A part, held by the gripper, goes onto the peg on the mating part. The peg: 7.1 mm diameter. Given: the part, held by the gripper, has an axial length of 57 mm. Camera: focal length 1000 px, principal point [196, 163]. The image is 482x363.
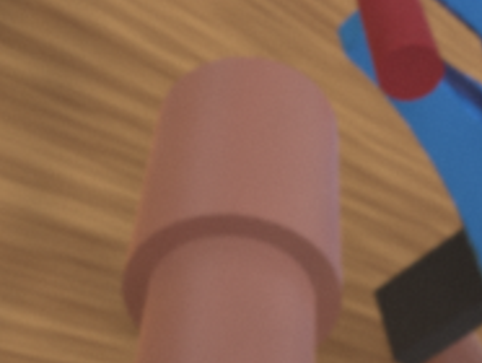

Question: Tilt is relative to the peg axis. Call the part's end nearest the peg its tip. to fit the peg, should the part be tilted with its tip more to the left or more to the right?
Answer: left

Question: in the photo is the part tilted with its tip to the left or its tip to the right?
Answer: right

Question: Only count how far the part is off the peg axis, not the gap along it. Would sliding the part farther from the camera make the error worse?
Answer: No

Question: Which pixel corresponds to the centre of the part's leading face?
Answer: [246, 131]

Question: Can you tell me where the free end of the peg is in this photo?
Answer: [410, 73]

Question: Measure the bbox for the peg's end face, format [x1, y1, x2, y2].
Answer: [376, 44, 444, 101]

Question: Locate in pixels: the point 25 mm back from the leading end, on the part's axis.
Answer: [228, 320]

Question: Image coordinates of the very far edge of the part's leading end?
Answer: [263, 200]

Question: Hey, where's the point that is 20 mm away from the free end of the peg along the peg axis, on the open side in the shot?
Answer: [447, 192]

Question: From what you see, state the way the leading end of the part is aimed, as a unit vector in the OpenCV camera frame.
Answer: [0.09, -0.61, 0.79]

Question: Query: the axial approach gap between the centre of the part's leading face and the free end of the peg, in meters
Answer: 0.0111 m

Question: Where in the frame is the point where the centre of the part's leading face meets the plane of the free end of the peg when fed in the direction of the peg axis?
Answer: [242, 70]

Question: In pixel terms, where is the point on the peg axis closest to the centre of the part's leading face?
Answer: [429, 134]
